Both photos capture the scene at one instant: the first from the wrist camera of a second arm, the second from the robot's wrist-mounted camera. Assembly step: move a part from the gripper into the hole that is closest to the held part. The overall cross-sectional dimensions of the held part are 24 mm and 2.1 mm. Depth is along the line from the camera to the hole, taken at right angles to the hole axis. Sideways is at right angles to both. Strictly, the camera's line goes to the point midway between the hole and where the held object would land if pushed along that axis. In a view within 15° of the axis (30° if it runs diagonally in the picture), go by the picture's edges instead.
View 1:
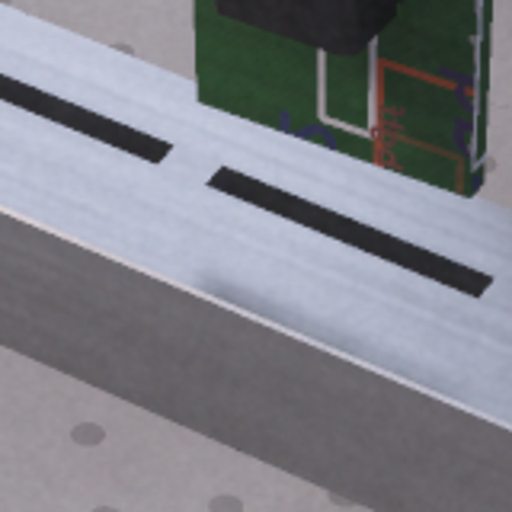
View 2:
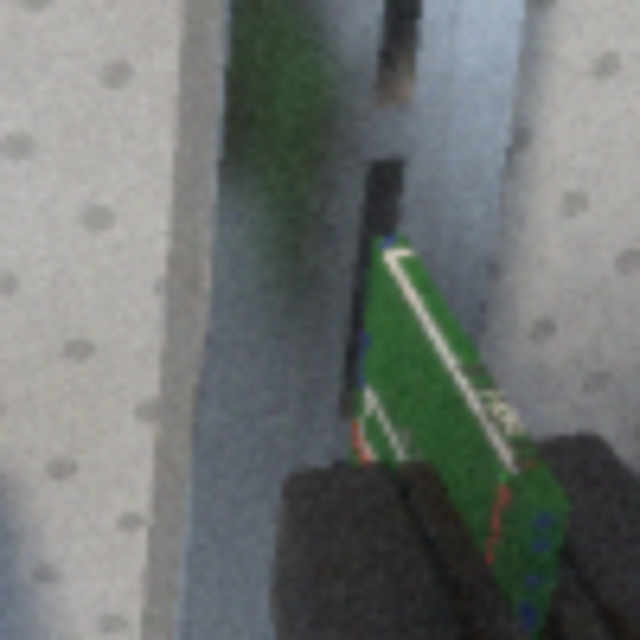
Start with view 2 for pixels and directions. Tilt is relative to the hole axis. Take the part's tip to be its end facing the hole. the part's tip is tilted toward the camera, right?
no
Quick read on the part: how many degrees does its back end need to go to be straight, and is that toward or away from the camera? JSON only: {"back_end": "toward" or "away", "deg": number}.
{"back_end": "away", "deg": 3}
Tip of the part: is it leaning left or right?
Left.
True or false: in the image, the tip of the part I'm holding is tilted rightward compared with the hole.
False
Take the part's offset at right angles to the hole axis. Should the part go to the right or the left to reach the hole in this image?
The right
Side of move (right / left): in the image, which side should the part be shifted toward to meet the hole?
Right
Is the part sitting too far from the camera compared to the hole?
No
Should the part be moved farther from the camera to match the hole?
Yes
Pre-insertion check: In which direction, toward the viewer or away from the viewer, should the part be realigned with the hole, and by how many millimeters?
Away from the viewer, 1.1 mm
